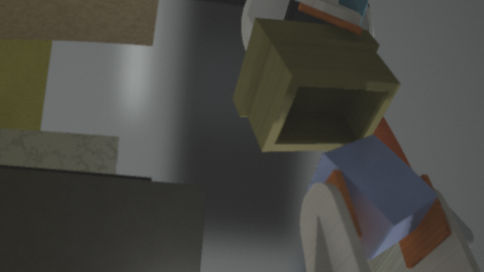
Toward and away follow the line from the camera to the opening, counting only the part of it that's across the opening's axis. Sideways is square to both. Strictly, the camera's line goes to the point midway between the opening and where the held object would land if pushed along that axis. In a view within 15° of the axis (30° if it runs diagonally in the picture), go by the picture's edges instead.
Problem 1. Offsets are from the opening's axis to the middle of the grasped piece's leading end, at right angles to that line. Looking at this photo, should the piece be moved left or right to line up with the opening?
It should be moved right.

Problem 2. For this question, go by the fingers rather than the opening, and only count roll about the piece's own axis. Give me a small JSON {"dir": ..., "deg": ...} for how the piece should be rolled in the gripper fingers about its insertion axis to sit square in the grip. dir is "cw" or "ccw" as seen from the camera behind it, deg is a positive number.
{"dir": "cw", "deg": 2}

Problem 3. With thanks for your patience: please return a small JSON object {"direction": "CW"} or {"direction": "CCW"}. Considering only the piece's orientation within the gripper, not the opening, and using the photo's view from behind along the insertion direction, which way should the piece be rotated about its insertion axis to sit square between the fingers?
{"direction": "CW"}

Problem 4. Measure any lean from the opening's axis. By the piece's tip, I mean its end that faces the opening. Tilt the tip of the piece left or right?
Right

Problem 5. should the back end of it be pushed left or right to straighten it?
left

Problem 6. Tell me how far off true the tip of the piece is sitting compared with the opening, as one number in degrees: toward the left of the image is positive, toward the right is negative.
19°

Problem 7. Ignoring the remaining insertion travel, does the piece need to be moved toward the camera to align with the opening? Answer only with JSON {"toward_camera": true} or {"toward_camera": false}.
{"toward_camera": true}
